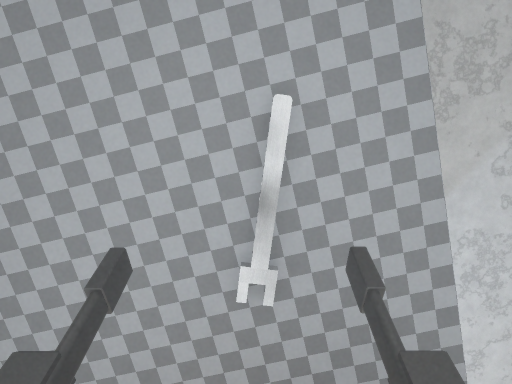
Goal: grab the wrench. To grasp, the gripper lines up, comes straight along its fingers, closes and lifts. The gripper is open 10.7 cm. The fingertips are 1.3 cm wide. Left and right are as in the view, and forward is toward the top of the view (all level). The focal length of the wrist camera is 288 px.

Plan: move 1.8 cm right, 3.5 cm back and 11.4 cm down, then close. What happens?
It's held firmly, and lifts cleanly.
